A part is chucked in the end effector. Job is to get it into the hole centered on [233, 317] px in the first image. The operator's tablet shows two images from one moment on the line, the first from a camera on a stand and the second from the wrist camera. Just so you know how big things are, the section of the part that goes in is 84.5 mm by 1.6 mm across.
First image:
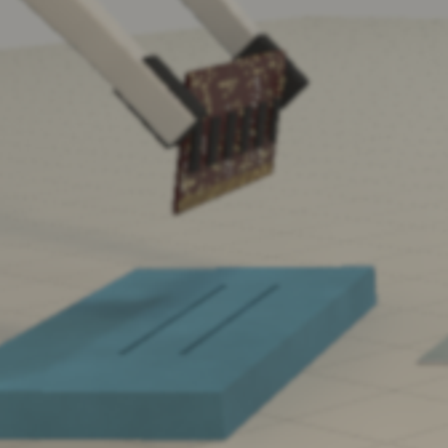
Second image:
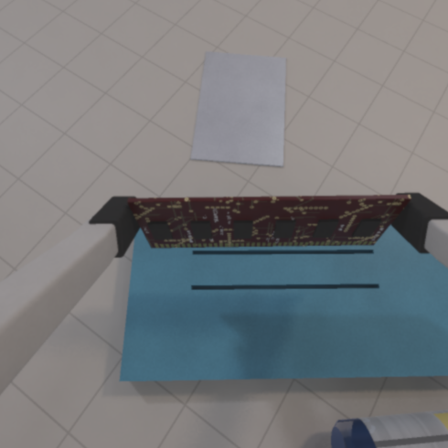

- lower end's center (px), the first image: (226, 193)
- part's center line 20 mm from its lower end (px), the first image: (233, 117)
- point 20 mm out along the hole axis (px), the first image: (227, 241)
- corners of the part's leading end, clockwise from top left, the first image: (173, 213), (265, 174), (271, 175), (180, 214)
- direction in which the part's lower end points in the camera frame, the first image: [-0.13, 0.95, 0.27]
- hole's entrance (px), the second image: (283, 252)
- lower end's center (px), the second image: (262, 245)
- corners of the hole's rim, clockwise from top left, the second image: (196, 250), (369, 249), (370, 253), (195, 254)
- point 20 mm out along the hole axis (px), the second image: (291, 241)
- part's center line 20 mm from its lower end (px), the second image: (266, 221)
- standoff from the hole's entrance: 30.5 mm
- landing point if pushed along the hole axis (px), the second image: (256, 260)
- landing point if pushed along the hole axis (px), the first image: (234, 306)

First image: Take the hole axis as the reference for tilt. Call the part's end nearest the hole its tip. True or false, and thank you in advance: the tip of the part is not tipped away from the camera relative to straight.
False

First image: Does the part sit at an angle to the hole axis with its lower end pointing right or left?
left

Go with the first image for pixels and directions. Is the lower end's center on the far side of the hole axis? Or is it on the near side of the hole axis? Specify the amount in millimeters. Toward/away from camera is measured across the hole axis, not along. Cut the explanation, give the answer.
13.5 mm to the far side

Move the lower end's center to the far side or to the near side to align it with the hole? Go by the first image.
near side

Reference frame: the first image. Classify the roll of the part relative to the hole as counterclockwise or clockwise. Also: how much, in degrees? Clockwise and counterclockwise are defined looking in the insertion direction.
0 degrees

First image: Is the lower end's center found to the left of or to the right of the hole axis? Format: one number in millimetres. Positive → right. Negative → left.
0.5

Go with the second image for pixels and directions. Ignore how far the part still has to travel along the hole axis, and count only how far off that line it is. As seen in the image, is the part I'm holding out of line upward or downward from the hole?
downward
